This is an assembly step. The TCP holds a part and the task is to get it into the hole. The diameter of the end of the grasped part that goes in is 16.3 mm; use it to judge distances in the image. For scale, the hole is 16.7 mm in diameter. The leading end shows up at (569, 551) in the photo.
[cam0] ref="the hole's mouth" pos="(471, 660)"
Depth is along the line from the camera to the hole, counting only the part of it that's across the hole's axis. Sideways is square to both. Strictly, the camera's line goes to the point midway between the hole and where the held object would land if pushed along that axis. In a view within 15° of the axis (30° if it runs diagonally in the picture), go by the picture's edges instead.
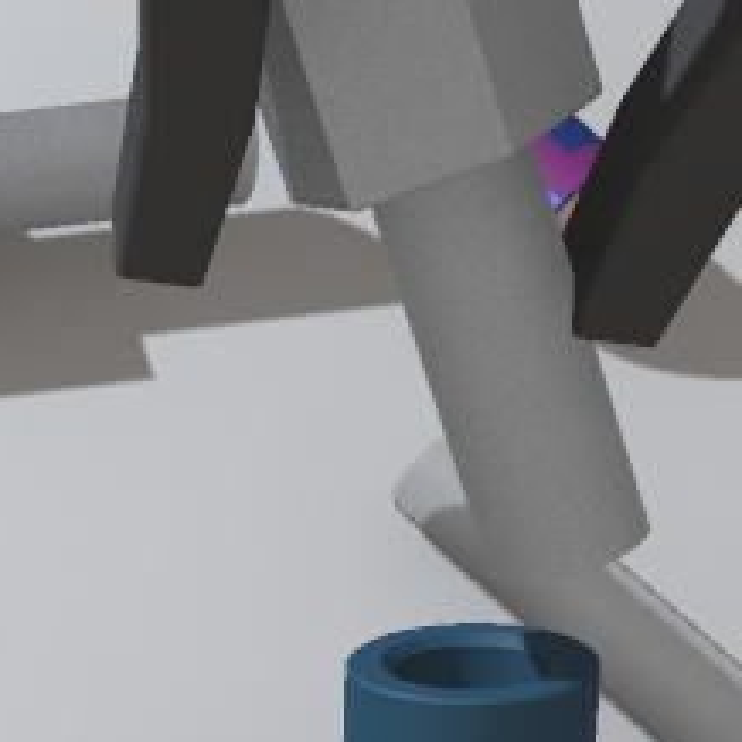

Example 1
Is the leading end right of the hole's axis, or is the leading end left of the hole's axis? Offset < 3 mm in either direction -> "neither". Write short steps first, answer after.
Leading end at (569, 551), hole at (471, 660)
Gap along the axis ≈ 12.1 mm
Pushed straight in, it lands at (563, 658)
Its miss has a component of 91.8 px right
Scale that way ≈ 9.84 px/mm
Offset = 91.8 / 9.84 = 9.3 mm
Answer: Right
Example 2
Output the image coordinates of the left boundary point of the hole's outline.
(391, 659)
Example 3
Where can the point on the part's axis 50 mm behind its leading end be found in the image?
(429, 106)
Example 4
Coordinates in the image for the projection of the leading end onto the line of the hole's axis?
(476, 553)
